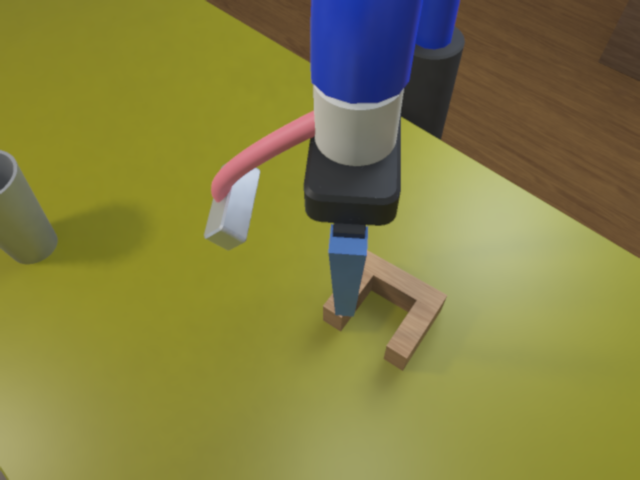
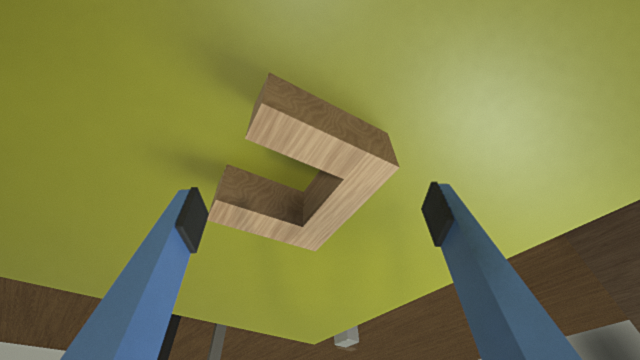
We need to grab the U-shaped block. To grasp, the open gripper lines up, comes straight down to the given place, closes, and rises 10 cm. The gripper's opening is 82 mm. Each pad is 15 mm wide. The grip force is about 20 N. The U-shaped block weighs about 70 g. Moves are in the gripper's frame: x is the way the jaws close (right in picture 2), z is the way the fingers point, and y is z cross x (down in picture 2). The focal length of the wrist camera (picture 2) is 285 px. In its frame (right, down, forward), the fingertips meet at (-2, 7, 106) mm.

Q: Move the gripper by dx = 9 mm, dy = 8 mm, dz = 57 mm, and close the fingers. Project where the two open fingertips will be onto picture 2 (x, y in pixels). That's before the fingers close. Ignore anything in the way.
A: (254, 130) and (407, 127)

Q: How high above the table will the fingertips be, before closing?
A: 8 mm

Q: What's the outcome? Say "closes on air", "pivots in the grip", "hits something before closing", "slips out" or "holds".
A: holds
